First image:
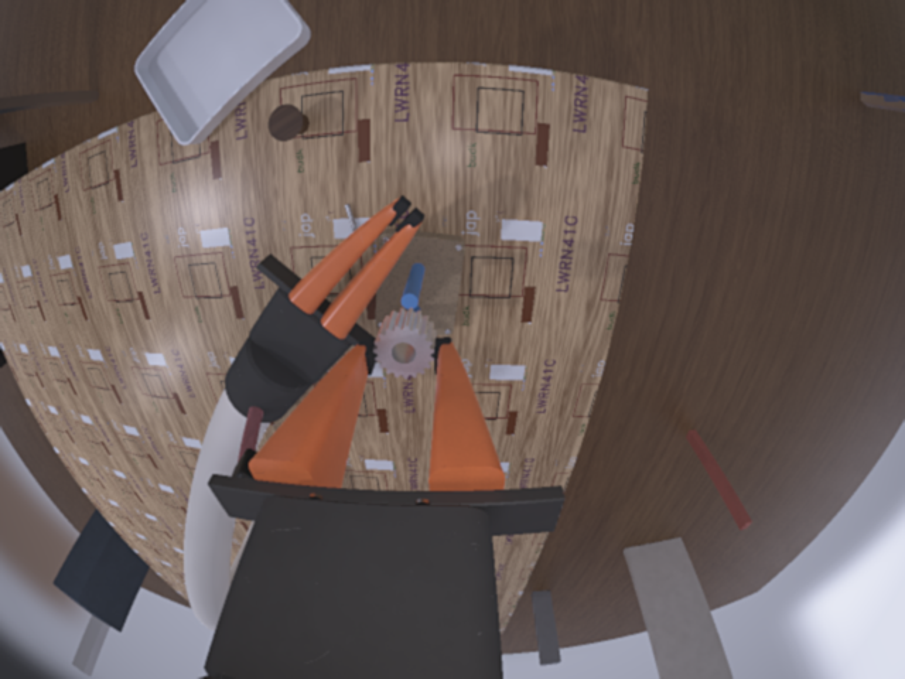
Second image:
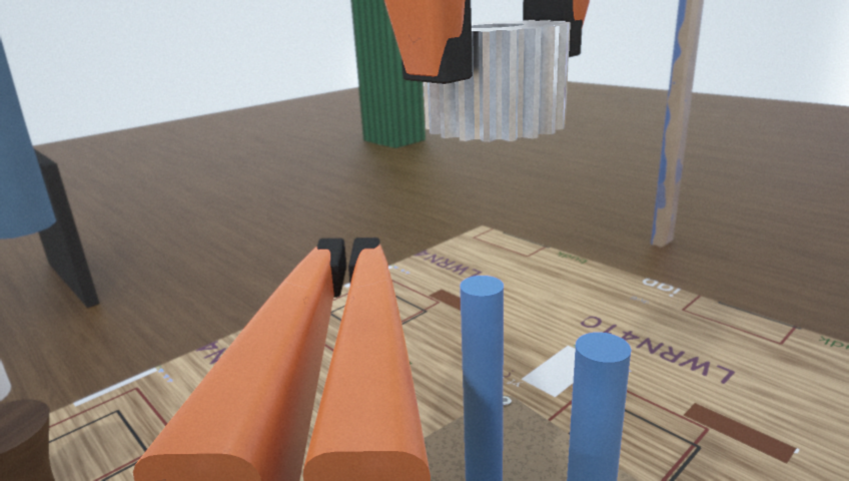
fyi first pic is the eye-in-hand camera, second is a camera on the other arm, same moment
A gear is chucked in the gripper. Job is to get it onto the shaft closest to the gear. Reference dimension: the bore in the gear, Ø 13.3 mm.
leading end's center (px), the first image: [408, 333]
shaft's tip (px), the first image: [409, 301]
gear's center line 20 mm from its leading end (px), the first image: [404, 350]
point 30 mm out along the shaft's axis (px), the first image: [404, 320]
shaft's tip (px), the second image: [481, 285]
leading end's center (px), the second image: [494, 124]
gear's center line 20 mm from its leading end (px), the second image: [494, 37]
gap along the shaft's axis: 0.0429 m
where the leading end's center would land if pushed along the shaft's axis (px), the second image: [494, 282]
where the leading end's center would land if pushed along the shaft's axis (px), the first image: [414, 303]
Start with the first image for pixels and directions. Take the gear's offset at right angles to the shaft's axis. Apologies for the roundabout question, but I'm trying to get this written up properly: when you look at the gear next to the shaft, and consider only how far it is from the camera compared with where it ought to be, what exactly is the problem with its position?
It's too far from the camera
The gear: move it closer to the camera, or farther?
Closer
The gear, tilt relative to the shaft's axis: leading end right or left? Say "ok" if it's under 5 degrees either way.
ok
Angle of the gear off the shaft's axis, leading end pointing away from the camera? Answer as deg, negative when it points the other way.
0
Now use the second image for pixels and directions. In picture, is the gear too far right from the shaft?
Yes
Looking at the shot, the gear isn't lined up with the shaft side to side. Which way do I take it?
Left
